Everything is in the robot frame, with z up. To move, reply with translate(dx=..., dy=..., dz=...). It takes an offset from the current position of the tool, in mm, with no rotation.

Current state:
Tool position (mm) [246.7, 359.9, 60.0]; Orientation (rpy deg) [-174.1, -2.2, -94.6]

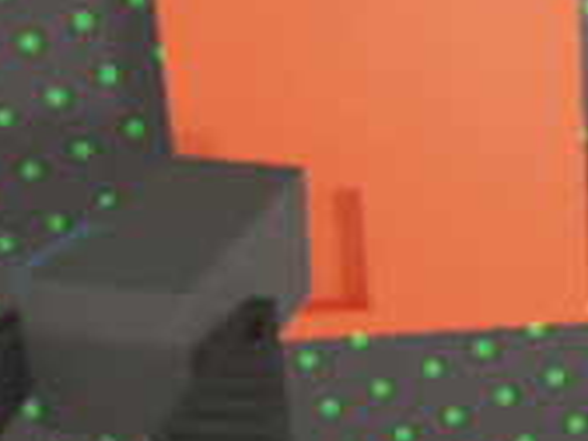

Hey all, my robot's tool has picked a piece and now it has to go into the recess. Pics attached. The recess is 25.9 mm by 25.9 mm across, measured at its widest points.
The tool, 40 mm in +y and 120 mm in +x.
translate(dx=120.0, dy=40.0, dz=0.0)
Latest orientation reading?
[-174.1, -2.2, -94.6]
